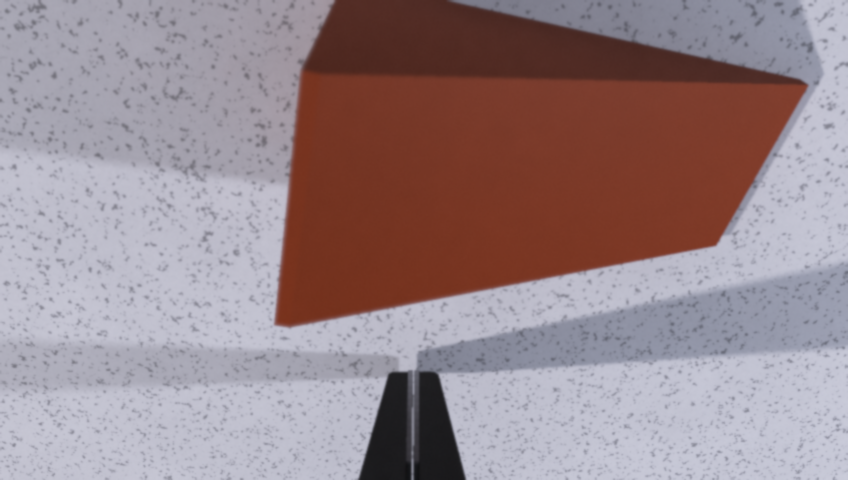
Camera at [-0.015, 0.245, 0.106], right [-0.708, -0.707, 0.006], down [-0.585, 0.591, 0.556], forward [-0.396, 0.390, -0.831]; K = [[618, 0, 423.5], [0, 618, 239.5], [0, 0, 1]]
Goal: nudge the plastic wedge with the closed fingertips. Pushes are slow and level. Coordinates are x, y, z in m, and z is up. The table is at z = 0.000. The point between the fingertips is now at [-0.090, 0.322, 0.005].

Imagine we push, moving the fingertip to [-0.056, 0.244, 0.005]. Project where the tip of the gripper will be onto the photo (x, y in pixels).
[605, 35]

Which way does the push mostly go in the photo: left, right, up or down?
up

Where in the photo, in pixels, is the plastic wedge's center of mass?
[498, 148]

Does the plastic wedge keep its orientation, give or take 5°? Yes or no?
No
